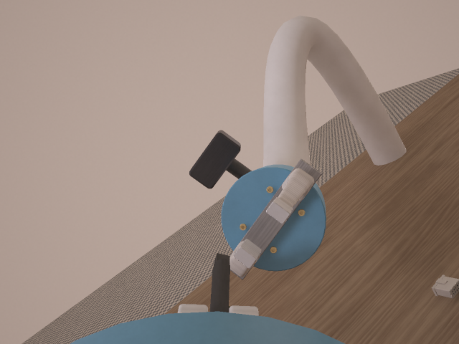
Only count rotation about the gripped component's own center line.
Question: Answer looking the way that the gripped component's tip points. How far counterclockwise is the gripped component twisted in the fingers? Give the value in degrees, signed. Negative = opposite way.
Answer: -12

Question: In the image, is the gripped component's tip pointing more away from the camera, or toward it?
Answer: Away

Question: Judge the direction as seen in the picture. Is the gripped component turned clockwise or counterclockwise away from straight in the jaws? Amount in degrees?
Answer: 12° clockwise
